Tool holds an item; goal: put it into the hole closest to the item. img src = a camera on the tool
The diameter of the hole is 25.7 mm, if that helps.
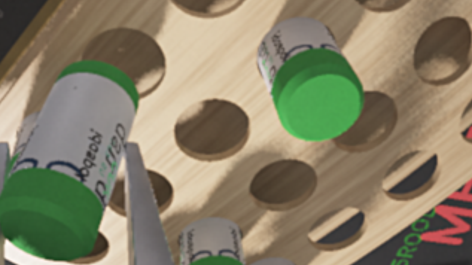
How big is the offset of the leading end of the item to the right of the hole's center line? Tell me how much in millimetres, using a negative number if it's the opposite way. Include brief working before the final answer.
Leading end at (99, 90), hole at (123, 66)
Gap along the axis ≈ 10.3 mm
Pushed straight in, it lands at (101, 72)
Its miss has a component of 21.4 px to the left
Scale that way ≈ 3.33 px/mm
Offset = 21.4 / 3.33 = 6.4 mm
Answer: -6.4
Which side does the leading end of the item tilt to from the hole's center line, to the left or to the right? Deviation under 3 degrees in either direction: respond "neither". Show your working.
Leading end at (99, 90)
50 mm back along its center line: (41, 233)
If it were straight, that would be at (83, 217)
The difference has a component of 42.3 px to the left
At about 4.59 px/mm, that's 42.3 / 4.59 = 9.2 mm
Its back end leans asin(9.2 / 50) = 11° that way, so its leading end points to the right
Answer: right
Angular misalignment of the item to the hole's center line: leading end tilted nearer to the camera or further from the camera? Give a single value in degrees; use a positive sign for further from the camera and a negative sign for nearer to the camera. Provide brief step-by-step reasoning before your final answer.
Leading end at (99, 90)
50 mm back along its center line: (41, 233)
If it were straight, that would be at (83, 217)
The difference has a component of 26.4 px further from the camera
At about 3.09 px/mm, that's 26.4 / 3.09 = 8.5 mm
Its back end leans asin(8.5 / 50) = 10° that way, so its leading end points nearer to the camera
Answer: -10
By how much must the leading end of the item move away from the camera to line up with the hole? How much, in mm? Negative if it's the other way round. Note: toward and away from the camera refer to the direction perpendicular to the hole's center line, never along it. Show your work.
Leading end at (99, 90), hole at (123, 66)
Gap along the axis ≈ 10.3 mm
Pushed straight in, it lands at (101, 72)
Its miss has a component of 7.7 px further from the camera
Scale that way ≈ 2.88 px/mm
Offset = 7.7 / 2.88 = 2.7 mm
Answer: -2.7
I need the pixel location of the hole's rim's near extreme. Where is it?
(127, 27)
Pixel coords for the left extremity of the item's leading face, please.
(65, 82)
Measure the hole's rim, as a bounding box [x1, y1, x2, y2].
[80, 27, 166, 102]
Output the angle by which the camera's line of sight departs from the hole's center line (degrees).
29
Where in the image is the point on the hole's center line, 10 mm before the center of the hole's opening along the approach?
(122, 83)
